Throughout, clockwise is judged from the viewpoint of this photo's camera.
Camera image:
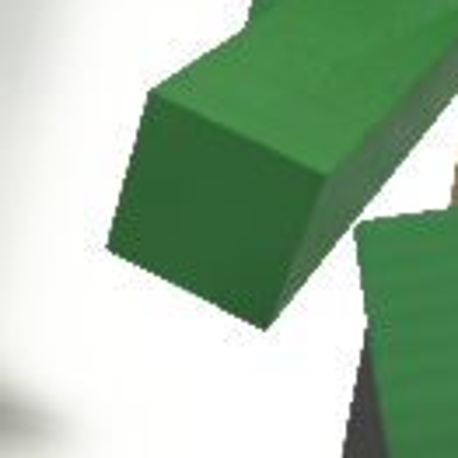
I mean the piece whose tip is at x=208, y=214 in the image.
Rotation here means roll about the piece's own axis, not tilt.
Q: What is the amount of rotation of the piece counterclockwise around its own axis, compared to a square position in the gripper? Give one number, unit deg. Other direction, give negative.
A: -19.7
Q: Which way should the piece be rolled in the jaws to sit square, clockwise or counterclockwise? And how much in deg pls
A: 19.7° counterclockwise
